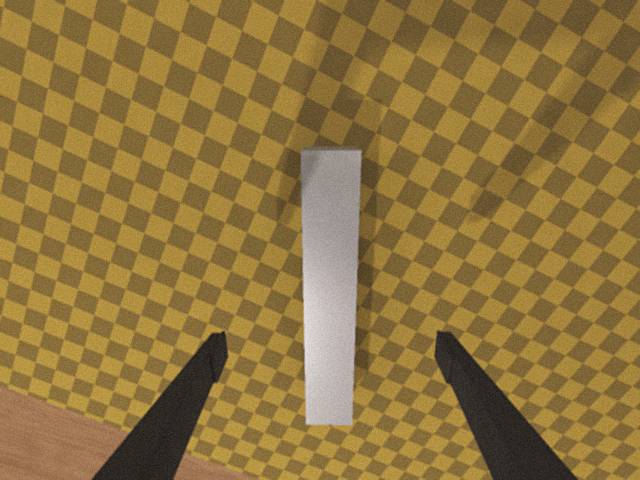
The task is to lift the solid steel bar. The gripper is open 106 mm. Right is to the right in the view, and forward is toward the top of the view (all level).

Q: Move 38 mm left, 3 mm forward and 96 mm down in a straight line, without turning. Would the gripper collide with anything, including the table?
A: Yes
